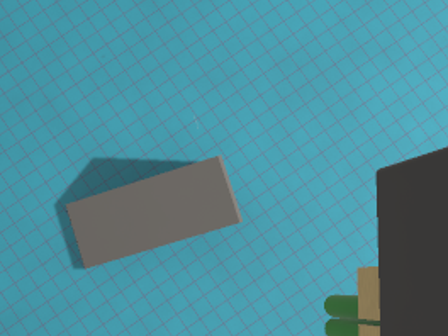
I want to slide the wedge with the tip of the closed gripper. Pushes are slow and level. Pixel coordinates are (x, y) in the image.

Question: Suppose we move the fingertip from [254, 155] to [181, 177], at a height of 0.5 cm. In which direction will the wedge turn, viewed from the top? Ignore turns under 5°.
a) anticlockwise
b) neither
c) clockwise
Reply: a
